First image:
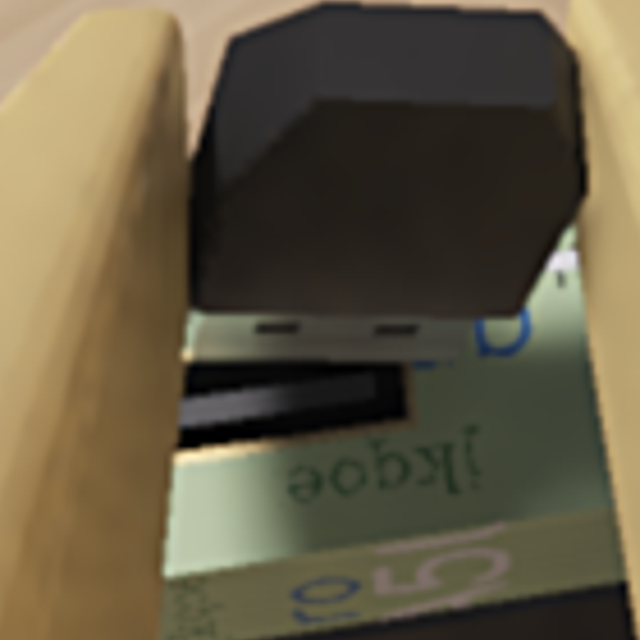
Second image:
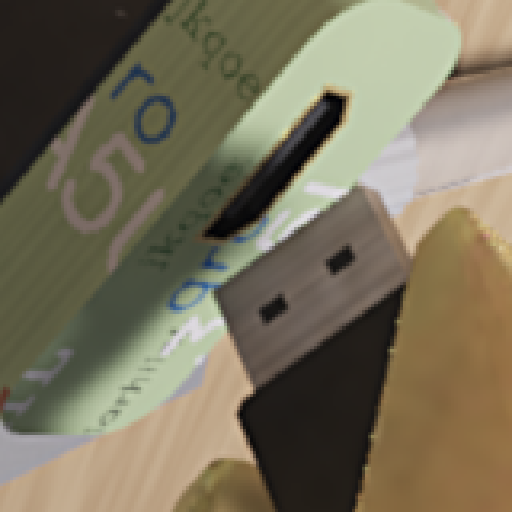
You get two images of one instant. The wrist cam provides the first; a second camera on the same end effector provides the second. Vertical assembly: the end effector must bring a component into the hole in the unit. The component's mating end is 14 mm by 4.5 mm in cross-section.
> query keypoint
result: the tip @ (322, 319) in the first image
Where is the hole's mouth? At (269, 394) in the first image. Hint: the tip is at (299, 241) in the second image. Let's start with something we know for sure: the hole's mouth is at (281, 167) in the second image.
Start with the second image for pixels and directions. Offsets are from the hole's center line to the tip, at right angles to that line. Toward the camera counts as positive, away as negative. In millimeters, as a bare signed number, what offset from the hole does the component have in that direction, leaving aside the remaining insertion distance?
-2.8
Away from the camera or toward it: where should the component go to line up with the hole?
Toward it
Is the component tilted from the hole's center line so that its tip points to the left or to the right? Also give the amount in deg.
11.7 degrees right
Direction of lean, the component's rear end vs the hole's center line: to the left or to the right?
Left
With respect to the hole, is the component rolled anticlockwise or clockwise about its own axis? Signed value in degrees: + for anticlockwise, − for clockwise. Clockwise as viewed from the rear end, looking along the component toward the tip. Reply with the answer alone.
-4.6
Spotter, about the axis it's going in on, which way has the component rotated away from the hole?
Clockwise
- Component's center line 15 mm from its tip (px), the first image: (374, 195)
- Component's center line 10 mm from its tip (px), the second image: (354, 358)
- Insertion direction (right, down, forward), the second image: [-0.62, -0.60, 0.51]
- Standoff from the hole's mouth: 4.2 mm
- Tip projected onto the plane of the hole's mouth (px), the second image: (268, 201)
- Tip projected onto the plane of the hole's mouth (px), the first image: (324, 352)
